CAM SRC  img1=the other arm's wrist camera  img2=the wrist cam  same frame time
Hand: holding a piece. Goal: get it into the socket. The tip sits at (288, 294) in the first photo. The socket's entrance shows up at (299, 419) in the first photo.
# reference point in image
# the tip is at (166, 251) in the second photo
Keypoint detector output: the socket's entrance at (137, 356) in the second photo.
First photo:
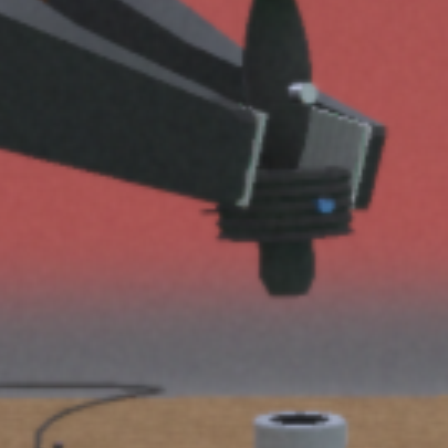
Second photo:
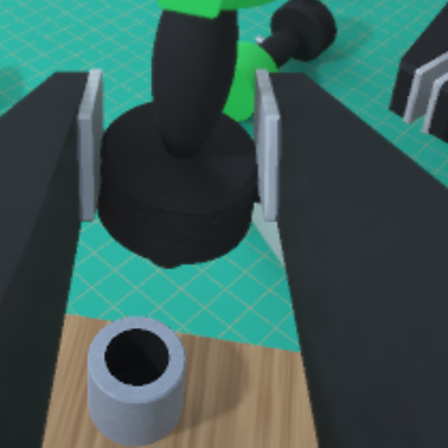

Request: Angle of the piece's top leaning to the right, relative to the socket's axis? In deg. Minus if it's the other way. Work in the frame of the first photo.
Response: -3
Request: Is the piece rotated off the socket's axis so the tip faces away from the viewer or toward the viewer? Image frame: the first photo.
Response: Away
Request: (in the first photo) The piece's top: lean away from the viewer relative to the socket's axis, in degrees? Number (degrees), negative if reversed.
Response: -3
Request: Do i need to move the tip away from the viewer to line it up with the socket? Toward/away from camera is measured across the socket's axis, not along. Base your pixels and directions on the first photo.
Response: Yes
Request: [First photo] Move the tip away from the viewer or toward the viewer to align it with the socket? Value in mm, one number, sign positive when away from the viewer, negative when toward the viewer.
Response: 4.4
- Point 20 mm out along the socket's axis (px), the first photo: (299, 317)
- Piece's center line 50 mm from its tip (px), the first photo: (274, 23)
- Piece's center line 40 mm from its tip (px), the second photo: (193, 61)
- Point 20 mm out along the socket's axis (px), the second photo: (139, 278)
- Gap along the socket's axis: 24.8 mm
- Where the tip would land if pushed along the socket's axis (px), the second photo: (161, 349)
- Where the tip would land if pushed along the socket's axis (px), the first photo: (288, 423)
